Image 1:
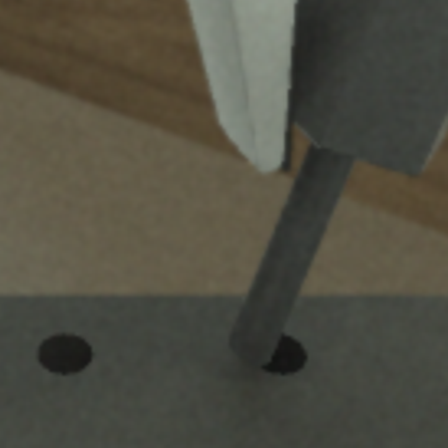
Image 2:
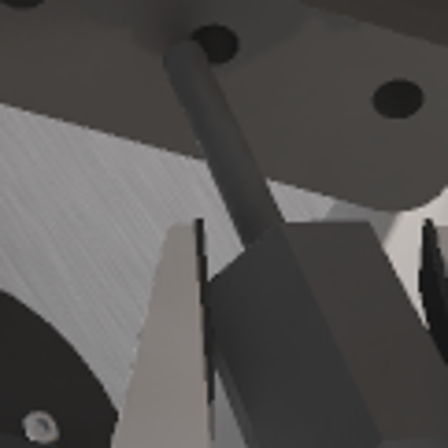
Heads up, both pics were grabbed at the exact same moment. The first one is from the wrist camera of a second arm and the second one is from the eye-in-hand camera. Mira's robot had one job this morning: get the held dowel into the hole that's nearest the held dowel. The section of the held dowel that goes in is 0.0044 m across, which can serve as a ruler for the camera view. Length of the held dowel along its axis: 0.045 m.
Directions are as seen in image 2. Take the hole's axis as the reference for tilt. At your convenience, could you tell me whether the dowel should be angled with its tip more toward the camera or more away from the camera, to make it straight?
Away
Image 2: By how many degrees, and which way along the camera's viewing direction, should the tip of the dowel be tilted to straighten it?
5° away from the camera
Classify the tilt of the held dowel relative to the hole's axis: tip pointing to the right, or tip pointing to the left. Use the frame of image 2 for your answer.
Left
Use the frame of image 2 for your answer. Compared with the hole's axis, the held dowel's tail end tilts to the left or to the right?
Right
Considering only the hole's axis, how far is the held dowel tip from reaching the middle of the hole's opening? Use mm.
1.7 mm
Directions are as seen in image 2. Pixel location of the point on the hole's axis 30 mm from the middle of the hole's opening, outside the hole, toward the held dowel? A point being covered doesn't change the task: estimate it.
(235, 311)
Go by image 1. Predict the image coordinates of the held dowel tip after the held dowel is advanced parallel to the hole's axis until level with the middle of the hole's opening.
(249, 362)
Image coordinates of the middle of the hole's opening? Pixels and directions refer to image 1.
(278, 353)
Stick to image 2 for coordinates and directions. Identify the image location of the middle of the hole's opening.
(213, 45)
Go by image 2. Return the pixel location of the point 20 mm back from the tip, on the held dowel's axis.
(260, 226)
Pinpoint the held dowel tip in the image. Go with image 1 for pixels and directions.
(249, 347)
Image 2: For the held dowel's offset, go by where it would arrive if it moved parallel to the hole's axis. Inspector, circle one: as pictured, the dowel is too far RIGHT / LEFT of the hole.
Left
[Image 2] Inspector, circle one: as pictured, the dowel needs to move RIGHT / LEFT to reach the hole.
Right
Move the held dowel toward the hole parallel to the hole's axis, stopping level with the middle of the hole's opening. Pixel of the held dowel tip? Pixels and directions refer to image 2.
(181, 44)
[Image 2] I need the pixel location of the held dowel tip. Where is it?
(182, 56)
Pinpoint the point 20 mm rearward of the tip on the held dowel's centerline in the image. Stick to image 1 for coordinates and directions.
(325, 170)
